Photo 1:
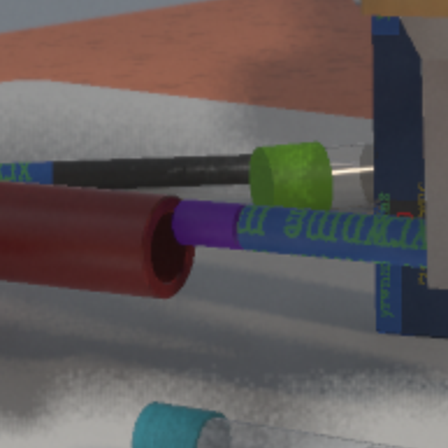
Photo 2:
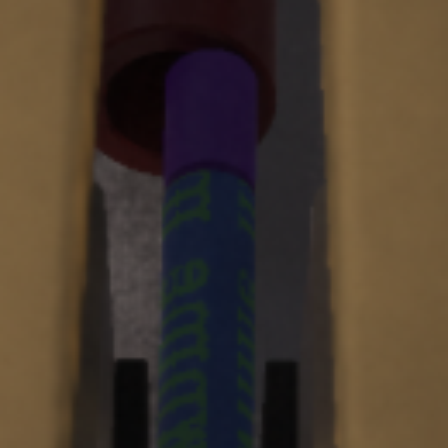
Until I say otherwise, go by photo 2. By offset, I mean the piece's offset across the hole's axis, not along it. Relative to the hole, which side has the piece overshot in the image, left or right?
Right
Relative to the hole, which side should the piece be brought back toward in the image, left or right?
Left
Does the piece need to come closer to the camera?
No.
